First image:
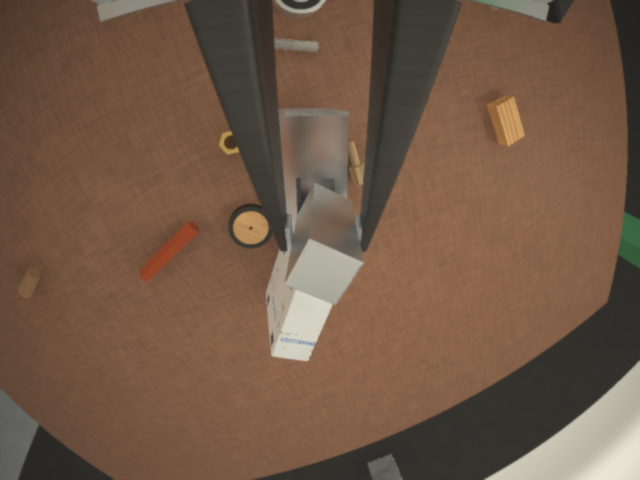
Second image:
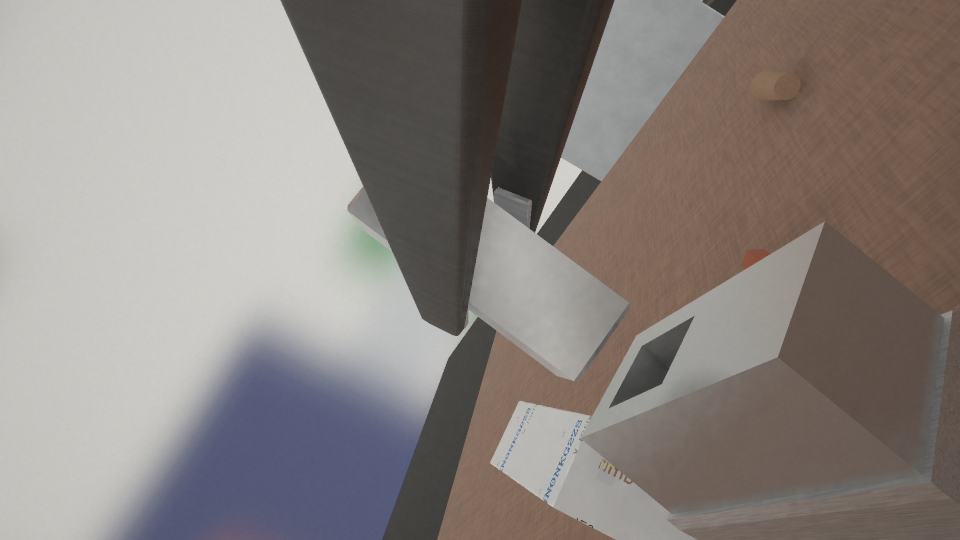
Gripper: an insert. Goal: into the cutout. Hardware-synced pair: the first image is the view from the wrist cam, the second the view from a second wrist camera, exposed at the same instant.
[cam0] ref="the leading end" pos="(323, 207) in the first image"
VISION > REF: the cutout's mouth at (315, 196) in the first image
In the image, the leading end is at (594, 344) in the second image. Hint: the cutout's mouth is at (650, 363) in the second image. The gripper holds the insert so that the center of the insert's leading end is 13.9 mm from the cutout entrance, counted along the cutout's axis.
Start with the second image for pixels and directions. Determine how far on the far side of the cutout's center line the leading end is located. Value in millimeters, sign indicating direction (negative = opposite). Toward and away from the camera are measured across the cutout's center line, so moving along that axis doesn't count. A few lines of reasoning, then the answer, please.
The second image: leading end at (594, 344), cutout at (650, 363)
The first image: leading end at (323, 207), cutout at (315, 196)
Let g be the gap along the axis, d the offset away from the second image's camera, and s the offset downward in the second image
s ≈ 5.3 mm
In the second image it looks 12.9 mm out along the axis: 0.95 g + 0.3 d - 0.01 s = 12.9
In the first image it looks 5.3 mm out along the axis: 0.3 g + 0.85 d + 0.44 s = 5.3
Solving: g = 14.1 mm, d = -1.5 mm
Final answer: -1.5

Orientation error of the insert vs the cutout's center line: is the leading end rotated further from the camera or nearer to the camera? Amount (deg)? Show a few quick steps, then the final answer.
If it were straight, the insert would be seen about 78° from end-on
It's seen about 79° from end-on
Its tail end leans 79 - 78 = 1° further from the camera, so its leading end points nearer to the camera
Final answer: Nearer, 1°

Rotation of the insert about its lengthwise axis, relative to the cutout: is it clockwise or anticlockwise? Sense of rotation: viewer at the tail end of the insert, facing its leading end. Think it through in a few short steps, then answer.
Across its leading end, its midline runs from (570, 377) to (617, 312)
Matched to the cutout, that would run from (577, 374) to (609, 316)
So it's rolled about 27° clockwise
Final answer: Clockwise

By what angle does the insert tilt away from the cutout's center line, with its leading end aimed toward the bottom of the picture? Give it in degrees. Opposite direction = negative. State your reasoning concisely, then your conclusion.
Leading end at (594, 344)
30 mm back along its center line: (496, 271)
If it were straight, that would be at (500, 267)
The difference has a component of 5.7 px toward the bottom of the picture
At about 4.04 px/mm, that's 5.7 / 4.04 = 1.4 mm
Its tail end leans asin(1.4 / 30) = 3° that way, so its leading end points toward the top of the picture
Final answer: -3

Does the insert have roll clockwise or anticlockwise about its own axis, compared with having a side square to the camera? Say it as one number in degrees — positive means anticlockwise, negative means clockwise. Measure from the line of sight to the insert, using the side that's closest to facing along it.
8

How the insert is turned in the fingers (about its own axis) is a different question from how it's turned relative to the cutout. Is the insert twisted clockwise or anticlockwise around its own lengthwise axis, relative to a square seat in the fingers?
Clockwise
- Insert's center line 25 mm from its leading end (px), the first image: (323, 227)
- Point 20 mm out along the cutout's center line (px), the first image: (313, 207)
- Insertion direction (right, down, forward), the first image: [0.03, -0.42, 0.91]
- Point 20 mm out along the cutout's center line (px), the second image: (588, 311)
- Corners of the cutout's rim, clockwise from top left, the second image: (641, 345), (694, 315), (661, 384), (608, 408)
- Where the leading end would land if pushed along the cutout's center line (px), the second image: (638, 380)
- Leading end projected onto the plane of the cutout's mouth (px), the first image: (324, 199)
